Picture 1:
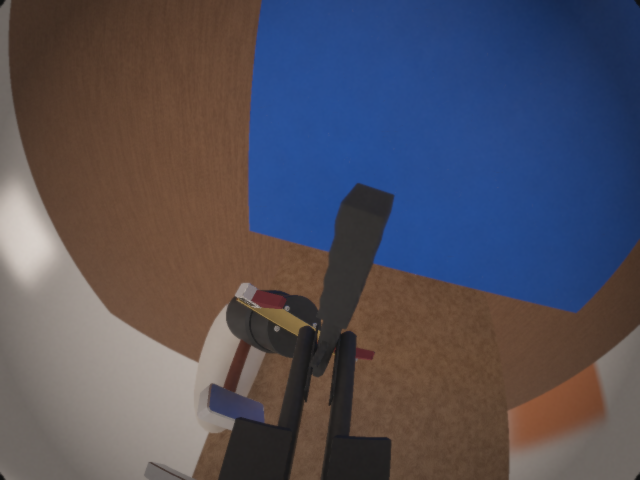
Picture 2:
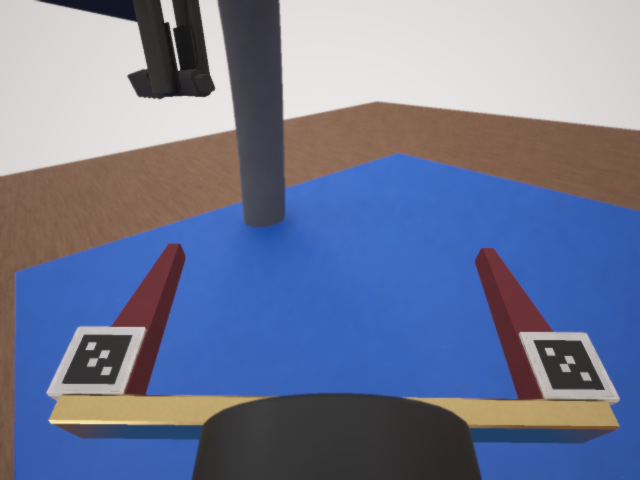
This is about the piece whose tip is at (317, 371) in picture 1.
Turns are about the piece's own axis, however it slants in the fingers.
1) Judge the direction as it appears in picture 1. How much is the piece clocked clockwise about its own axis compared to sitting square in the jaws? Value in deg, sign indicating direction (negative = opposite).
17
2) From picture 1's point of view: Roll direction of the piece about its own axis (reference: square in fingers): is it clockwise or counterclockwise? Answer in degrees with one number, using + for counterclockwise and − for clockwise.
-17
